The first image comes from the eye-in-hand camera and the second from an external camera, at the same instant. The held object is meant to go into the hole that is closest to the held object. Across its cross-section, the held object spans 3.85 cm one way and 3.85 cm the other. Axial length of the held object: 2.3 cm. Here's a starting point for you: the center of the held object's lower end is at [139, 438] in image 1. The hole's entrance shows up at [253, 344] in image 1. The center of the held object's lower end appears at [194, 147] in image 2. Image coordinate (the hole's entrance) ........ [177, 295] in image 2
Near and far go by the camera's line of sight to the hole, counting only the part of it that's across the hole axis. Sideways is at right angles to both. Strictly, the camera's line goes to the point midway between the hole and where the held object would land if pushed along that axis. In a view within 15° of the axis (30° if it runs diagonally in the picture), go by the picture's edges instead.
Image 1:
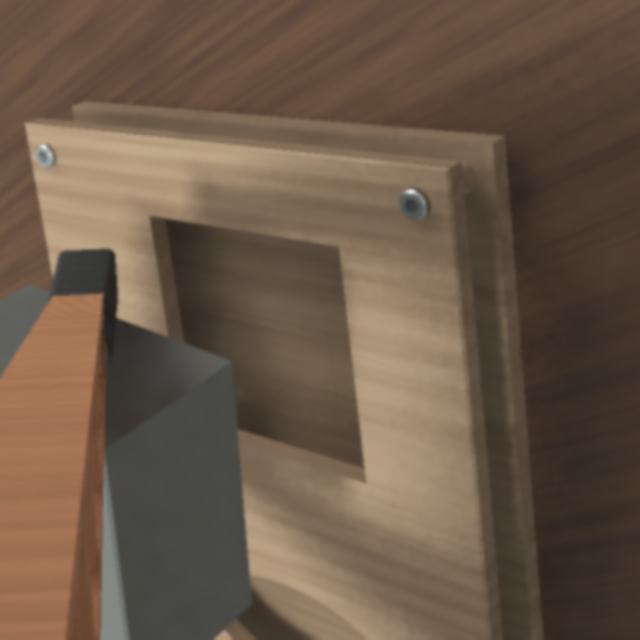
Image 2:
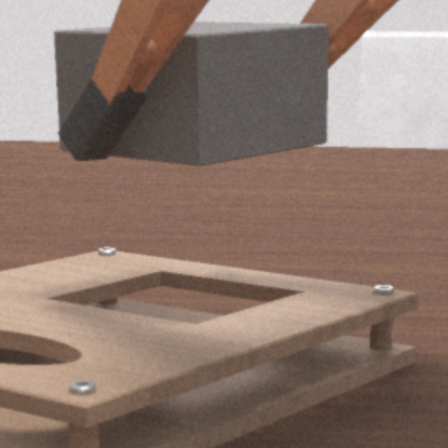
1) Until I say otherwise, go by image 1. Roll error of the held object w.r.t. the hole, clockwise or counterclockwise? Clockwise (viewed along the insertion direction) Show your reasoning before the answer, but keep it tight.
Across its leading end, its midline runs from [125, 318] to [152, 548]
Matched to the hole, that would run from [114, 315] to [162, 552]
So it's rolled about 6° clockwise
So: Clockwise
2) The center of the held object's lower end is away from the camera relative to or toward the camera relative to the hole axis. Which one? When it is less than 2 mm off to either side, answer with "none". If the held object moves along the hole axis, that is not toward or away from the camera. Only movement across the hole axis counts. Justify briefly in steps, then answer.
Image 1: leading end at [139, 438], hole at [253, 344]
Image 2: leading end at [194, 147], hole at [177, 295]
Let g be the gap along the axis, d the offset away from image 1's camera, and s the offset downward in image 1
s ≈ 2.6 mm
In image 1 it looks 20.7 mm out along the axis: 0.75 g + 0.67 d - 0.01 s = 20.7
In image 2 it looks 3.5 mm across the axis (right is positive): -1.0 d - 0.05 s = 3.5
Solving: g = 30.9 mm, d = -3.6 mm
So: Toward
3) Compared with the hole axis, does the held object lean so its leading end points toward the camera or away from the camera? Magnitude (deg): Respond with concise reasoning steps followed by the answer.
Leading end at [139, 438]
10 mm back along its center line: [89, 473]
If it were straight, that would be at [88, 471]
The difference has a component of 0.9 px away from the camera
At about 4.03 px/mm, that's 0.9 / 4.03 = 0.2 mm
Its rear end leans asin(0.2 / 10) = 1° that way, so its leading end points toward the camera
So: Toward, 1 degree
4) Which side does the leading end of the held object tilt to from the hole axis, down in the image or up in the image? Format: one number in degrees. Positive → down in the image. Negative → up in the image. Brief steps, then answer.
Leading end at [139, 438]
10 mm back along its center line: [89, 473]
If it were straight, that would be at [88, 471]
The difference has a component of 2.4 px down in the image
At about 7.44 px/mm, that's 2.4 / 7.44 = 0.3 mm
Its rear end leans asin(0.3 / 10) = 2° that way, so its leading end points up in the image
So: -2
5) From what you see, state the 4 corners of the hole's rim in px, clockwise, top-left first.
[149, 215], [339, 246], [366, 483], [182, 425]
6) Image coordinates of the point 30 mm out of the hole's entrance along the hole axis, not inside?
[122, 426]
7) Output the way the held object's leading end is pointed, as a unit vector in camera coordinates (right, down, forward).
[0.65, -0.32, 0.69]
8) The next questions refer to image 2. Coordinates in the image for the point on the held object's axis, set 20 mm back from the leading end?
[191, 45]
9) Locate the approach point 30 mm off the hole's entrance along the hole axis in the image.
[176, 151]
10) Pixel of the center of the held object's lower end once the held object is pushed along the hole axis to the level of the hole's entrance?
[193, 297]
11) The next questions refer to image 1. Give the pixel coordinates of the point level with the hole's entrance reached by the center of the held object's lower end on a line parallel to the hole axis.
[275, 349]
